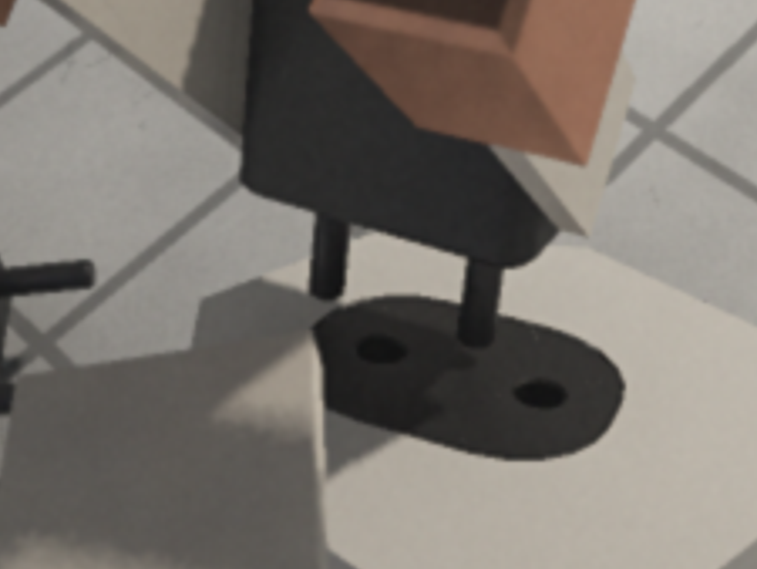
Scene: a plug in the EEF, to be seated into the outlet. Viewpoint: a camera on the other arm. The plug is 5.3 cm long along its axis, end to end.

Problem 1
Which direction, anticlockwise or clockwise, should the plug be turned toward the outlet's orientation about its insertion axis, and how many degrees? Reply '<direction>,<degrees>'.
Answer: anticlockwise,3

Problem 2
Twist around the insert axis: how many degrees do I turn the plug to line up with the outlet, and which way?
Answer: 3°, counterclockwise

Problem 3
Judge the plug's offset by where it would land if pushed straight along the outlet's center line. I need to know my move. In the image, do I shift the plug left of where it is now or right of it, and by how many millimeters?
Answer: Right of it, 7.4 mm

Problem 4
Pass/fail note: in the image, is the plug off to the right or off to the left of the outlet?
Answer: Off to the left

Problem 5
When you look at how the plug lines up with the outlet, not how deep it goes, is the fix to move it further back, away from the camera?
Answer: No

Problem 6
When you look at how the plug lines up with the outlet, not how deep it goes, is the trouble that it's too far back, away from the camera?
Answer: Yes

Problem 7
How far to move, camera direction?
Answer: 6.2 mm toward the camera.
